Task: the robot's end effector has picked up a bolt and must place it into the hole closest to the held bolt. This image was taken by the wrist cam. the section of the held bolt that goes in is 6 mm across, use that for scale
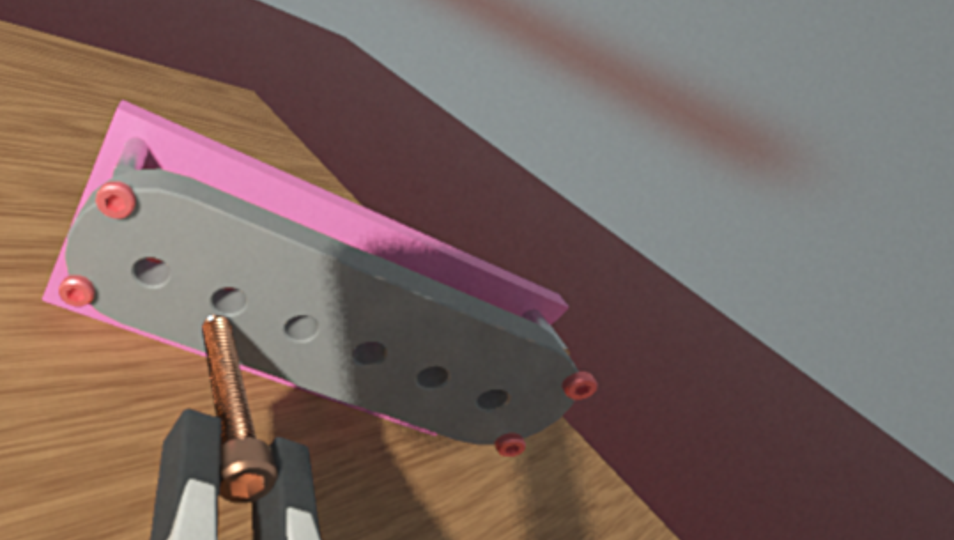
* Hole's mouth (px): (228, 302)
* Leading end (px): (215, 325)
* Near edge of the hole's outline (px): (229, 288)
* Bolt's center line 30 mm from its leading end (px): (241, 456)
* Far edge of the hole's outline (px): (228, 315)
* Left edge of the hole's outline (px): (211, 301)
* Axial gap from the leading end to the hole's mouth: 1.8 mm
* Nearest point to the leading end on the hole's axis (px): (228, 308)
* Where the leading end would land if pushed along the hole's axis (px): (216, 319)
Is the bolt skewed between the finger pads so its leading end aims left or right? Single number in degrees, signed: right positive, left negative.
-7.5
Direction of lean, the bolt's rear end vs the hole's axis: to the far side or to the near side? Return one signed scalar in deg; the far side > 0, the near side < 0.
-2.7
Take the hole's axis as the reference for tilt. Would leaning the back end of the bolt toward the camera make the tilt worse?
Yes
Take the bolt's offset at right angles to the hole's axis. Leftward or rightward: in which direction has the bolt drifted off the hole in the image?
Leftward
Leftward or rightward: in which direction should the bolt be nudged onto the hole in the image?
Rightward
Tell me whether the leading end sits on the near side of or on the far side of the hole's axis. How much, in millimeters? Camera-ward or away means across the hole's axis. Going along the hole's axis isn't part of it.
Far side, 4.8 mm
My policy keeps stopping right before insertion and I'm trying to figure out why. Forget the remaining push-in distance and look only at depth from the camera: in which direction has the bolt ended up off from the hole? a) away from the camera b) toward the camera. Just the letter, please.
a
